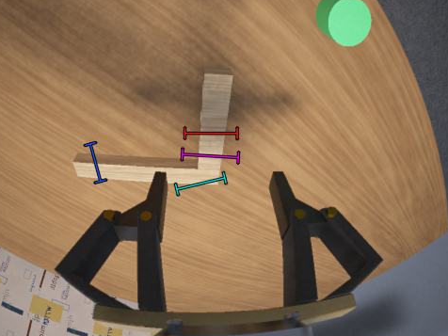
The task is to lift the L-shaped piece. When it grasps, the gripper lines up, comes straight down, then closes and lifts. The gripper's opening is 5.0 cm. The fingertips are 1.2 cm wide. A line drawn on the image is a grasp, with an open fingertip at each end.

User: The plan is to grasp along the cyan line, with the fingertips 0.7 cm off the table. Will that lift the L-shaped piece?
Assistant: No.
